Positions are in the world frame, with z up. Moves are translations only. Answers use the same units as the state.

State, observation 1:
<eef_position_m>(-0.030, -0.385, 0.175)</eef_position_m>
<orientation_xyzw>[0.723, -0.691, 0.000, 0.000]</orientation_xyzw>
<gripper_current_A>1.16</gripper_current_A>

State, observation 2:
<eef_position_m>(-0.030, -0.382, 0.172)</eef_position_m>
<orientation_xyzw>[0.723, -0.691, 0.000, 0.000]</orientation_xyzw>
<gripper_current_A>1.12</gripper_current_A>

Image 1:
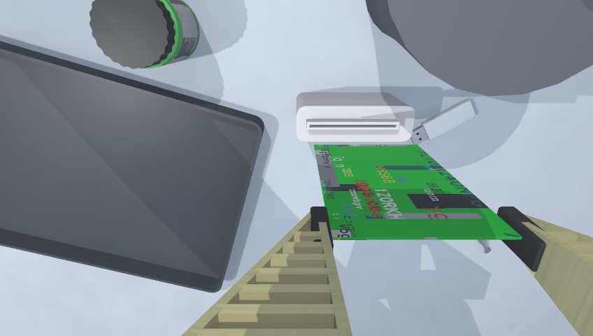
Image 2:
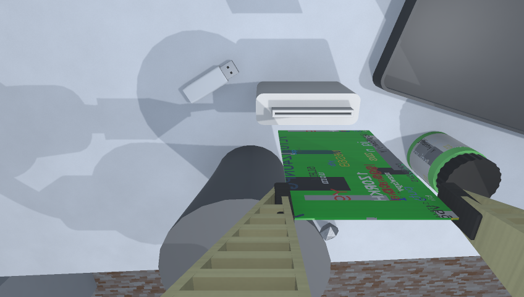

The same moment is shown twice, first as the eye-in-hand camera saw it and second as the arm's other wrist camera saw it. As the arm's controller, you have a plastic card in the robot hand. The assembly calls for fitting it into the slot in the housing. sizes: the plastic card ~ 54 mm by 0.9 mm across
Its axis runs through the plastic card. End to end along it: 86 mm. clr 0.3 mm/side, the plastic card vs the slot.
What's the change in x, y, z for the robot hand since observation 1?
(0.000, 0.003, -0.003)
